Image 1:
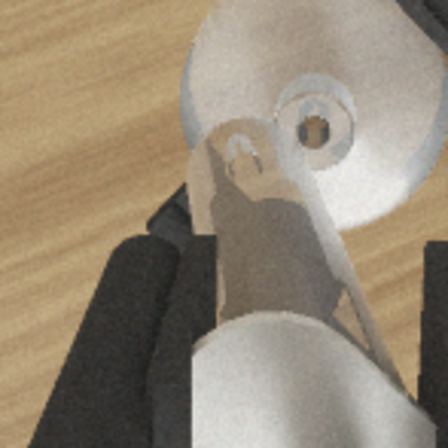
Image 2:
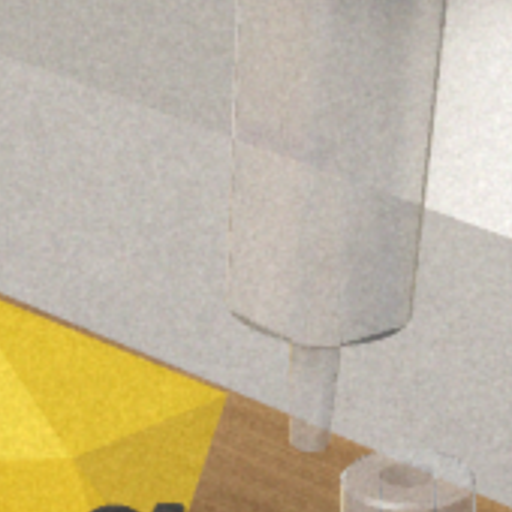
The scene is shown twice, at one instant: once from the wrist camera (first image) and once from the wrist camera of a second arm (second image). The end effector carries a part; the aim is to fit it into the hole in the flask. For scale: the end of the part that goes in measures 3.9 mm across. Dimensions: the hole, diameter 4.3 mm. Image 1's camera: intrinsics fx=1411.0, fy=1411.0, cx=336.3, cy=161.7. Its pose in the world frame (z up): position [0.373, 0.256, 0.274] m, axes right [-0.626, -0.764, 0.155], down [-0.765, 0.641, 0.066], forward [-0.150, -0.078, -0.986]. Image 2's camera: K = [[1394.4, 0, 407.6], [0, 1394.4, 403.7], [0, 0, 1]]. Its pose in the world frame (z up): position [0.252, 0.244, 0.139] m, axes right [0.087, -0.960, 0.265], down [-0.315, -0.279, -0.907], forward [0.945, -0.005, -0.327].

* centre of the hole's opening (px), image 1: [313, 132]
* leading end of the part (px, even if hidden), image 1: [238, 146]
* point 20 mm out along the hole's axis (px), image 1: [311, 181]
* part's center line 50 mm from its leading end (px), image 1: [283, 300]
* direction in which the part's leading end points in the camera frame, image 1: [-0.15, -0.29, 0.94]
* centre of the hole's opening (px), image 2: [408, 474]
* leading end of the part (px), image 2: [309, 441]
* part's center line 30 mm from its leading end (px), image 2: [336, 72]
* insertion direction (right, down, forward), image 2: [0.00, 0.92, 0.39]
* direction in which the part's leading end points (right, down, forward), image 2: [-0.10, 0.87, 0.48]
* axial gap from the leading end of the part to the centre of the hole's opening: 0.4 mm
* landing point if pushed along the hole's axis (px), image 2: [309, 445]
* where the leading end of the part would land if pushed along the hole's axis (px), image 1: [239, 145]

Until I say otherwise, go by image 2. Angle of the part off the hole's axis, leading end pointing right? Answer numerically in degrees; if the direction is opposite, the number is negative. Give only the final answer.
-5.4

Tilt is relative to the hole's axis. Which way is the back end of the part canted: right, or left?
It's canted right.

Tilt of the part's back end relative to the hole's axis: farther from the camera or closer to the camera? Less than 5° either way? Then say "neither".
closer

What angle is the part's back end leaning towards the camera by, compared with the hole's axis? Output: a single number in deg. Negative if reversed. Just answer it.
6.3

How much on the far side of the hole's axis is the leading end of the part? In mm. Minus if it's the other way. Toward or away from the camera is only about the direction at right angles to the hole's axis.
5.6

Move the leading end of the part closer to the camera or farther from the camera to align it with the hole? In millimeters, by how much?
closer, 5.6 mm
